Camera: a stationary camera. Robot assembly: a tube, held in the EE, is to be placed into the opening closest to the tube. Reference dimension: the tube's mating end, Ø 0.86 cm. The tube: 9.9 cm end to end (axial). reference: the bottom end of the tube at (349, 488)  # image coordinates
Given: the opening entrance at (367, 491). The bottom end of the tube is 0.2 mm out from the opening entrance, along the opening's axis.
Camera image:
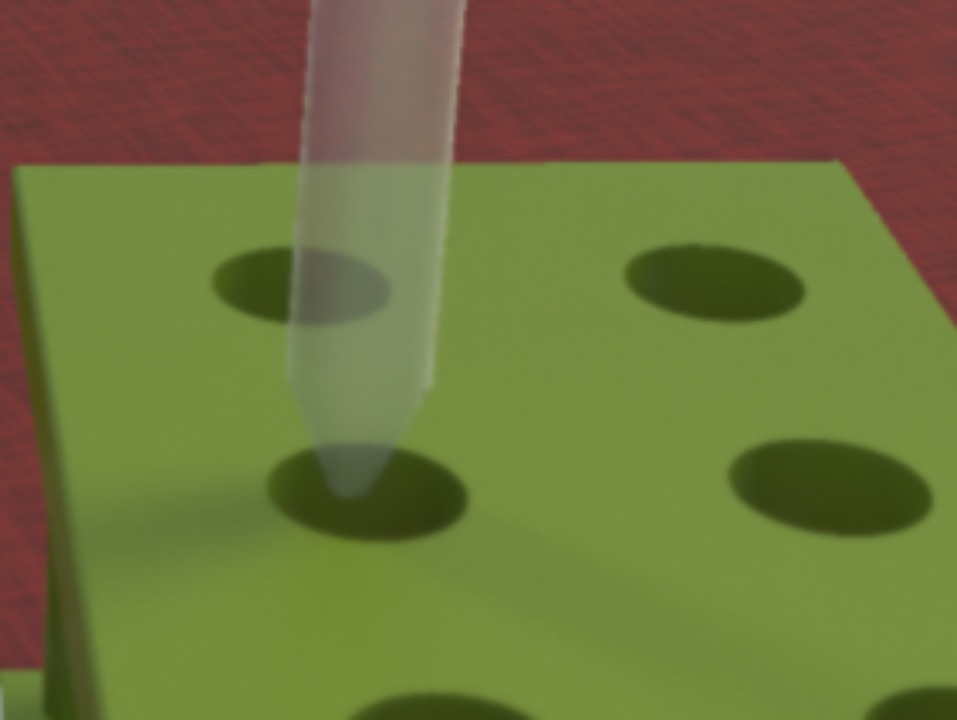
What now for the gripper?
It's lined up and straight, so slide it straight in.

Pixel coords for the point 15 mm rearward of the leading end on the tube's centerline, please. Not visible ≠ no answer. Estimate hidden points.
(367, 265)

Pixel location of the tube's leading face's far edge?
(350, 480)

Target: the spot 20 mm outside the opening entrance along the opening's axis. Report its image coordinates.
(391, 191)

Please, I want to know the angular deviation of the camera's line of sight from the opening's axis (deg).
61

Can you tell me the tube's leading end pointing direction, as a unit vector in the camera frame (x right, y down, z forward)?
[-0.01, 0.89, 0.45]

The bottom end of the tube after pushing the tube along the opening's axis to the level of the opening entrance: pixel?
(349, 490)

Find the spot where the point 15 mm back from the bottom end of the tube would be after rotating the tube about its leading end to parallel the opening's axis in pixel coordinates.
(367, 265)
